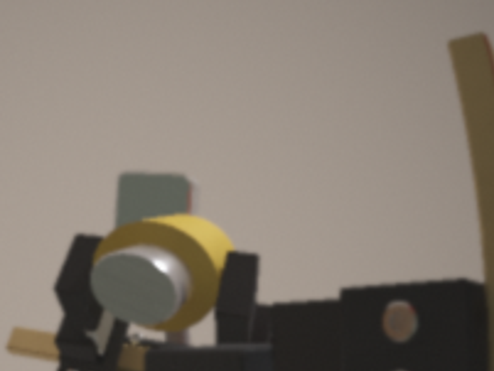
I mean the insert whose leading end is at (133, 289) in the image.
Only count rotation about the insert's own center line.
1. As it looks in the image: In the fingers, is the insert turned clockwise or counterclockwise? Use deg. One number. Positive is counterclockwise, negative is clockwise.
-15

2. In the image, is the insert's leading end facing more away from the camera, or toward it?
Toward

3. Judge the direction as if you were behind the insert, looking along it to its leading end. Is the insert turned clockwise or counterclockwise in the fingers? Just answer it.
Counterclockwise
